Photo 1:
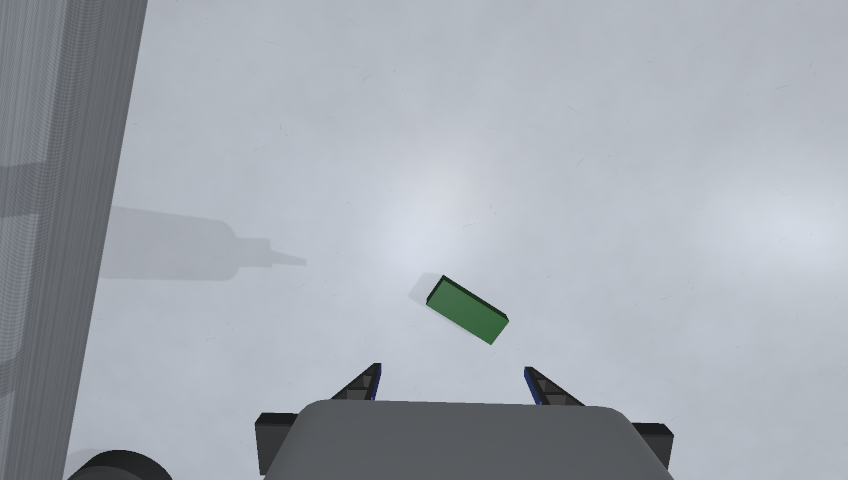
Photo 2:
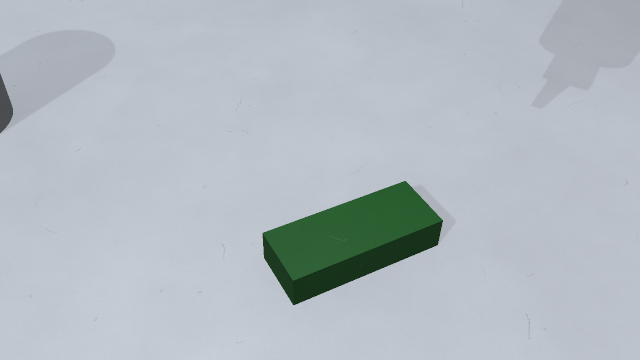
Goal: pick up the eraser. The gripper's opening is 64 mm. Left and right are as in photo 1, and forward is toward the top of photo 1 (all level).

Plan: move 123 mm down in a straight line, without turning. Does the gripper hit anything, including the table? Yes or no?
Yes
